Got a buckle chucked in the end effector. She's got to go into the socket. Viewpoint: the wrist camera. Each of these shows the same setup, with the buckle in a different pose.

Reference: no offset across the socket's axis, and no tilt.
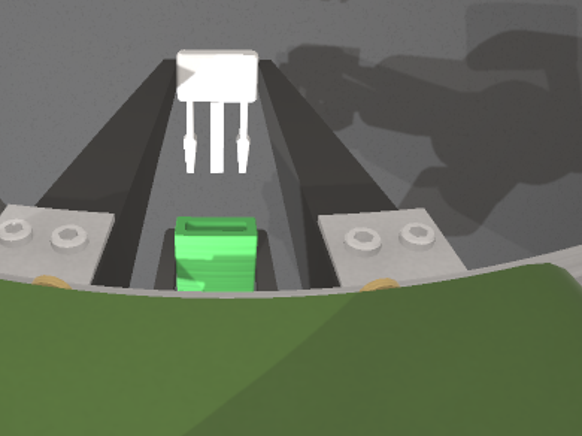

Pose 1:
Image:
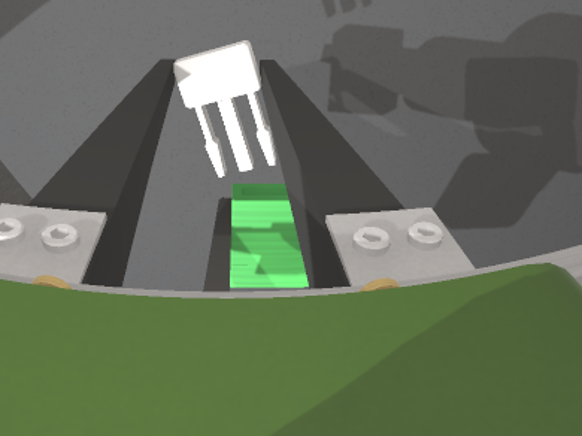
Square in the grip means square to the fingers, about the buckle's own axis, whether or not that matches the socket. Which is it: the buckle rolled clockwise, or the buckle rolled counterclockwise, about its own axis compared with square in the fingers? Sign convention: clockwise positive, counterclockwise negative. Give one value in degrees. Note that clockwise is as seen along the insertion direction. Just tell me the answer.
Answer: +9.0

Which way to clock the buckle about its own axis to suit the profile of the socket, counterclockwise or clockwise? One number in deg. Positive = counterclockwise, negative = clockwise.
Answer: +6.8

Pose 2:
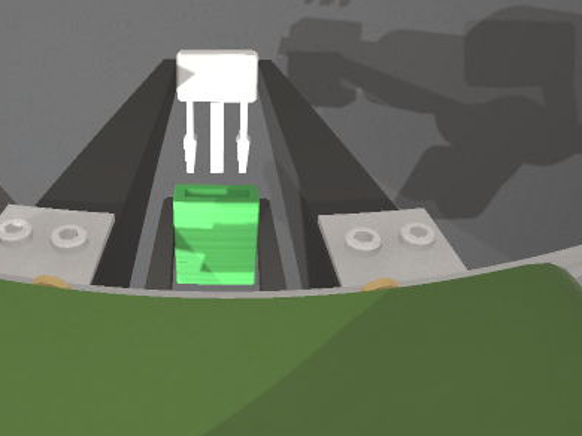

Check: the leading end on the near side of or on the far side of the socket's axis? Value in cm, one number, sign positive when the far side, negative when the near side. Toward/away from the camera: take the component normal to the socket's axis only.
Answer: -0.01

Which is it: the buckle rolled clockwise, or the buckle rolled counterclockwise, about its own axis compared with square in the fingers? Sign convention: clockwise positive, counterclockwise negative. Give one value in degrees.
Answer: 0.0

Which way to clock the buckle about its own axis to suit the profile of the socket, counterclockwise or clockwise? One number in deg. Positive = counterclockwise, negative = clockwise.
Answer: 0.0

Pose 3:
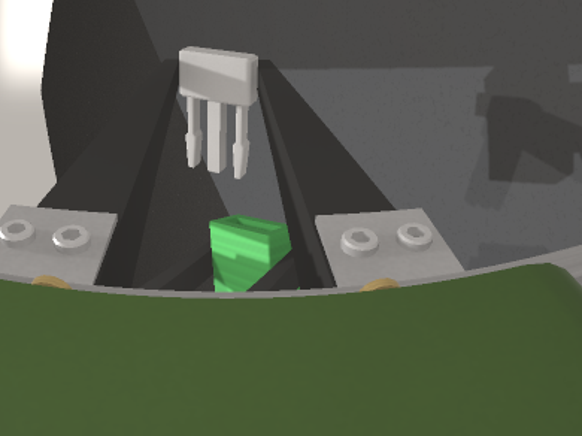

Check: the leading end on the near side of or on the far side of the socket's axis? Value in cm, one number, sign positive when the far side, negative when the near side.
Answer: +1.49

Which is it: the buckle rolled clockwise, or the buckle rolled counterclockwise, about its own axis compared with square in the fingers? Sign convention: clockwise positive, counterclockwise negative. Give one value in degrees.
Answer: +26.3

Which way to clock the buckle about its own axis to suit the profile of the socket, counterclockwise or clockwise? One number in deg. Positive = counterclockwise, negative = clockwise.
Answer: -26.6

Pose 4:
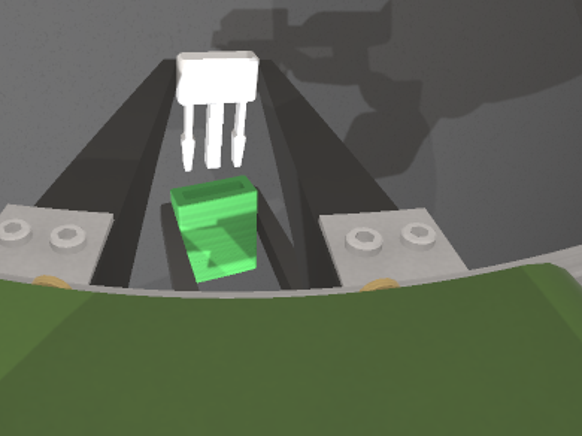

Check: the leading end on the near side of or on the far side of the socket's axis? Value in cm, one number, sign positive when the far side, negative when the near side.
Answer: -0.03

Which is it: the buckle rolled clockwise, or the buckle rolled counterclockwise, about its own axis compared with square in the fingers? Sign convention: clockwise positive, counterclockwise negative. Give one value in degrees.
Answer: -12.6

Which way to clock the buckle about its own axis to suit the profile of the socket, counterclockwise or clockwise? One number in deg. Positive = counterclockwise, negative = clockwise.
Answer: +5.8

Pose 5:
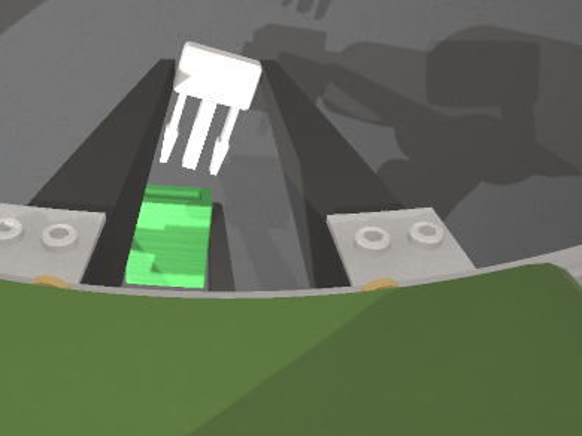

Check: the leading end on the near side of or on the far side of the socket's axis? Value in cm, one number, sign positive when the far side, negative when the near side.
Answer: +0.25

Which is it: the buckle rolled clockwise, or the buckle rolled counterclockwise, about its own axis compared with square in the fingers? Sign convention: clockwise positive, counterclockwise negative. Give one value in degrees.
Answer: -3.4

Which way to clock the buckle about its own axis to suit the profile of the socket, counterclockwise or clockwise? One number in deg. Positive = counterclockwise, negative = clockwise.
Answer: -0.3

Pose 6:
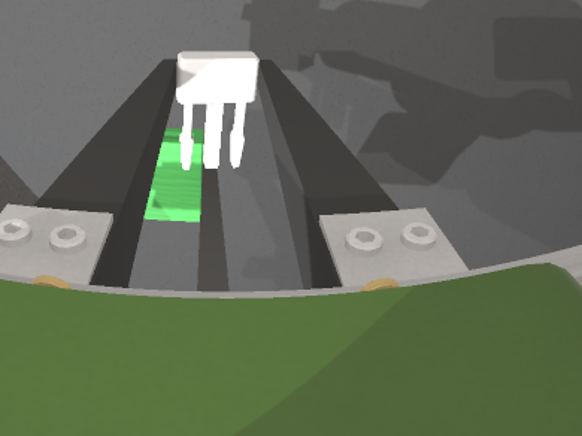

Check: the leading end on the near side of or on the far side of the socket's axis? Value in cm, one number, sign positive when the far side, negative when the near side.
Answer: -2.66

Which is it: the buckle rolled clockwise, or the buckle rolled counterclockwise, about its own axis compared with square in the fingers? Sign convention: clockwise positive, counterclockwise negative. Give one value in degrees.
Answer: -11.8

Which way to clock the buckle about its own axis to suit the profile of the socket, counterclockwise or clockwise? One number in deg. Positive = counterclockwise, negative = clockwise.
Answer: -12.0

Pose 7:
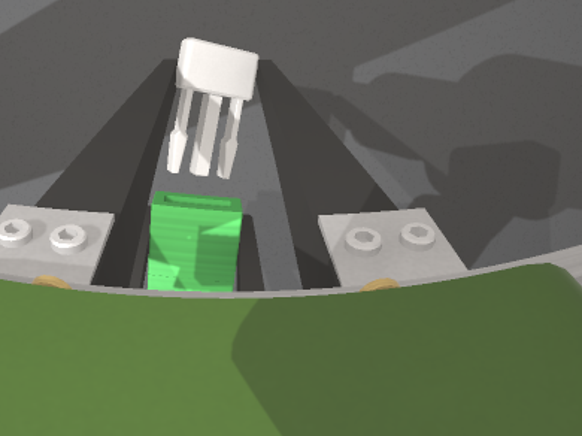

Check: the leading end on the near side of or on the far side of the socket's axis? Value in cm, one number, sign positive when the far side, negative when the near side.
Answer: -0.54

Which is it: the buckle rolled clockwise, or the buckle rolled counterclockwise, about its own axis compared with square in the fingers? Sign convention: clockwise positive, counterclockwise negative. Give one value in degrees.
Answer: -25.2

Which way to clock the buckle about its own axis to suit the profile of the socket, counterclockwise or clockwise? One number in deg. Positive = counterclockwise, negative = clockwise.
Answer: -23.5
